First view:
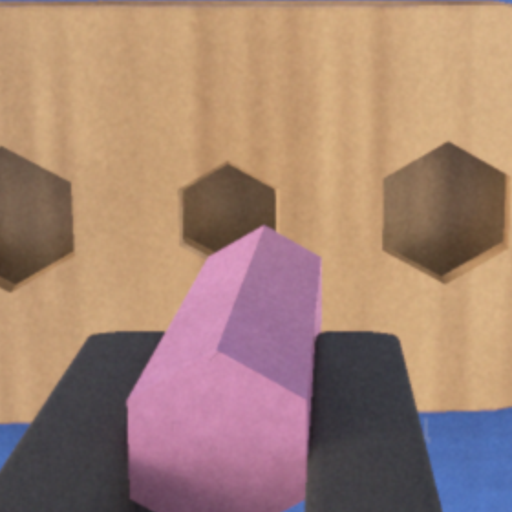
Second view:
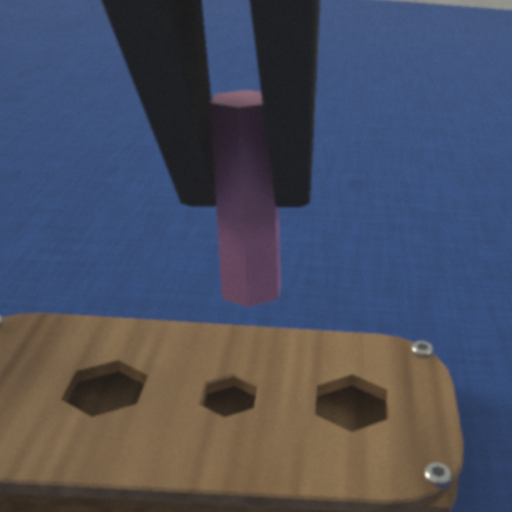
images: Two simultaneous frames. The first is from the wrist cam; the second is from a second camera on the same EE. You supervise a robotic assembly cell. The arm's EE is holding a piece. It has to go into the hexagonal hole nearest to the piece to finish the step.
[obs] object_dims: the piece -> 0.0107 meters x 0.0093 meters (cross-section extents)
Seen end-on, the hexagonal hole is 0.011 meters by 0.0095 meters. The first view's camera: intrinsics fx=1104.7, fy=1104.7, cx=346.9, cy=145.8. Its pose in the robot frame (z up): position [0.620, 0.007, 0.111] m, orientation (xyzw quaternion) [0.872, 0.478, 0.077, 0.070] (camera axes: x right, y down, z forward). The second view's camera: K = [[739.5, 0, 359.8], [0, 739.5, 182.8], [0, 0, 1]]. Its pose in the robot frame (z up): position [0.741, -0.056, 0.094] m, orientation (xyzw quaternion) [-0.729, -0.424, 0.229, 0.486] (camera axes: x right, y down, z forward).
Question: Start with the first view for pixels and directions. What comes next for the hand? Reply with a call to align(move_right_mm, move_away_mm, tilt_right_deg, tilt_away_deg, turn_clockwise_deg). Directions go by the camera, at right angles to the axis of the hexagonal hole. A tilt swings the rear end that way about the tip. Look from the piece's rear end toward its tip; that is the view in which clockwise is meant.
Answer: align(-3.8, 0.2, 4, 4, 0)
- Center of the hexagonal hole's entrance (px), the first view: [229, 217]
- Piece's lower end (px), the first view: [265, 289]
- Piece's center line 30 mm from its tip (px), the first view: [225, 424]
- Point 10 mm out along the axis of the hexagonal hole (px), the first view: [225, 244]
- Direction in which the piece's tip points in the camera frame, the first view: [0.00, -0.12, 0.99]
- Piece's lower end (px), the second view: [252, 291]
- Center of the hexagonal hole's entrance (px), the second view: [229, 394]
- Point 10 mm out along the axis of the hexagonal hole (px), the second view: [229, 350]
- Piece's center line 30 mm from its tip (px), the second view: [244, 120]
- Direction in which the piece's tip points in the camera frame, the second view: [-0.01, 0.94, 0.35]
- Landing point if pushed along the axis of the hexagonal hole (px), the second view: [250, 396]
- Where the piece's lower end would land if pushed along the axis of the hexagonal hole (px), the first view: [266, 217]
